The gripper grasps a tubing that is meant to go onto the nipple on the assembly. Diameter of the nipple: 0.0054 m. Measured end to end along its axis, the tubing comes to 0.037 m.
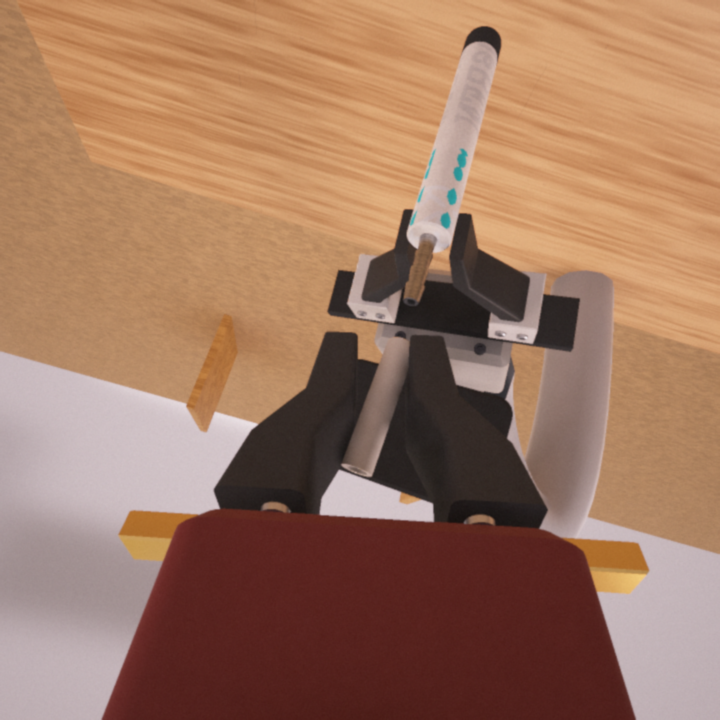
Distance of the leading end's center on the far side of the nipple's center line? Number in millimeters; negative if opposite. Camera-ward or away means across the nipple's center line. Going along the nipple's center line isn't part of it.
+4.6
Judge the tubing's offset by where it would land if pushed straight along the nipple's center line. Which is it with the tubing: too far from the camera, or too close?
Too far from the camera, 4.6 mm.
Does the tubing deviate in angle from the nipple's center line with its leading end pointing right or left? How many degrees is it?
right, 4°
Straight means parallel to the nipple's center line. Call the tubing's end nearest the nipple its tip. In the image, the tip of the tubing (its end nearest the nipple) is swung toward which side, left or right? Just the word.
right
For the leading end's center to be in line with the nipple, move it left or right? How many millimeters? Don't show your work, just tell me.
left, 0.8 mm
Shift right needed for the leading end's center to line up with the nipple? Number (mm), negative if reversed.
-0.8
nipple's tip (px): [410, 301]
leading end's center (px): [401, 344]
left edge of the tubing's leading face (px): [388, 339]
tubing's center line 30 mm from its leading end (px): [365, 445]
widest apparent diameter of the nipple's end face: 15 px
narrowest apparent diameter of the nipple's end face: 8 px
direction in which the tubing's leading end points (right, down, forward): [0.34, -0.86, 0.39]
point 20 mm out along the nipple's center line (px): [392, 365]
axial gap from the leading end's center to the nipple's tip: 11.0 mm
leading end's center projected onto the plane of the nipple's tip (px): [411, 310]
